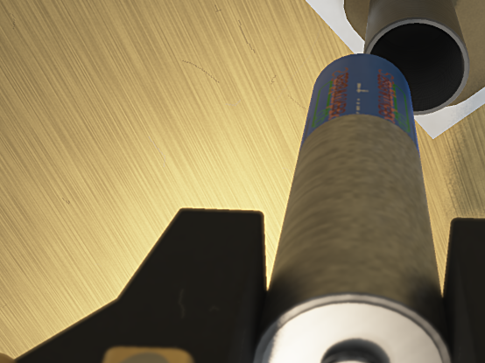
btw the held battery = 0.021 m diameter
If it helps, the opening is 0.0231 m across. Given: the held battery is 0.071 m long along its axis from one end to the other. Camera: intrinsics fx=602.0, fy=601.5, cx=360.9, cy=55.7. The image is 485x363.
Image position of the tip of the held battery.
[361, 99]
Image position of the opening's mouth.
[415, 68]
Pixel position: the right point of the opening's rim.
[464, 69]
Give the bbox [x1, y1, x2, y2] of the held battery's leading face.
[312, 52, 410, 142]
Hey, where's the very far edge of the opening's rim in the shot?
[414, 111]
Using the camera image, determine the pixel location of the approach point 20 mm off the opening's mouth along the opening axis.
[418, 107]
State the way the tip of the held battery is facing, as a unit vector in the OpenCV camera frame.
[0.01, -0.34, 0.94]
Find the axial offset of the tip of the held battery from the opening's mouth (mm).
17
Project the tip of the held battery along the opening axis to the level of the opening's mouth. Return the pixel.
[364, 67]
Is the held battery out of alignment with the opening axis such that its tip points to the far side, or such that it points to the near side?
Far side
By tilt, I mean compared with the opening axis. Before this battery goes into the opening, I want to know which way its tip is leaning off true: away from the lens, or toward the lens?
Away from the lens
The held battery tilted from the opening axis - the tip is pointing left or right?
Left
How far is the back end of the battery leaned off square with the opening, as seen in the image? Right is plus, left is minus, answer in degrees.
2°
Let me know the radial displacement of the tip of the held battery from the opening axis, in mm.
12
